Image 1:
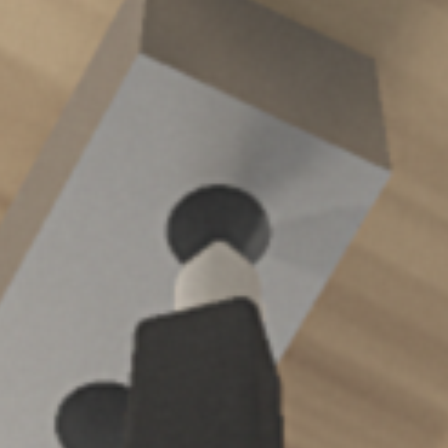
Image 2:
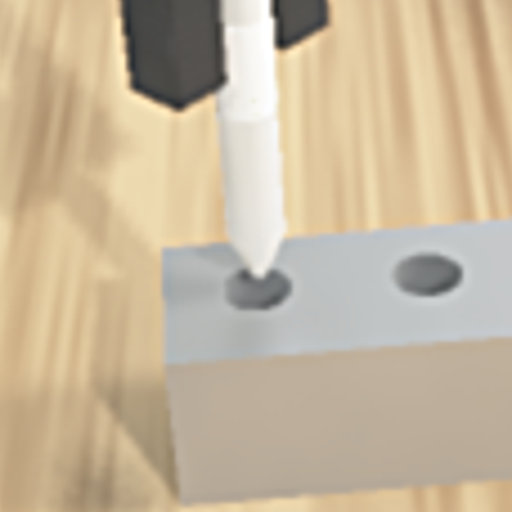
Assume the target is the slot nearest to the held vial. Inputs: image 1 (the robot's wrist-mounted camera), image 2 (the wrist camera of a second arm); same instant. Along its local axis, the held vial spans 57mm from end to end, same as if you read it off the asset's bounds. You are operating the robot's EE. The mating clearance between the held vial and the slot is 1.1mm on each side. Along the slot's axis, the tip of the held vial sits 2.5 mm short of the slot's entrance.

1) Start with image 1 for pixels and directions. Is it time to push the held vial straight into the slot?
Yes. It's lined up and straight, so push it straight in.

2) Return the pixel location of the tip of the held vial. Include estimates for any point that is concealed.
(219, 251)

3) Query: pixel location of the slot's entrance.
(218, 231)

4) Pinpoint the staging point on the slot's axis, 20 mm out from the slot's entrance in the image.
(216, 341)

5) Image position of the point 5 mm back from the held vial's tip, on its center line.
(219, 277)

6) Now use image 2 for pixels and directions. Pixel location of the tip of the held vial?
(259, 272)

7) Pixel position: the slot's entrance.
(256, 288)

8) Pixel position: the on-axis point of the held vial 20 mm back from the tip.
(249, 155)

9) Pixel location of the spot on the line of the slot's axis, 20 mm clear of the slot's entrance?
(247, 173)

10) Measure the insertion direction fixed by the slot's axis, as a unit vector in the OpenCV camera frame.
[0.06, 0.80, 0.60]

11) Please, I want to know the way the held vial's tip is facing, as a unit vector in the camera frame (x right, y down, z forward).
[0.06, 0.80, 0.60]

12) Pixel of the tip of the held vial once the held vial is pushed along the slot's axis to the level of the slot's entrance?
(260, 286)

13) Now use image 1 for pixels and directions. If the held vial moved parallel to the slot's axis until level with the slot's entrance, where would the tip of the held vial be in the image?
(219, 238)

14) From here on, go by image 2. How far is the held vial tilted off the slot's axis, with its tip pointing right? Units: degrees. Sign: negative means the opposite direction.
0
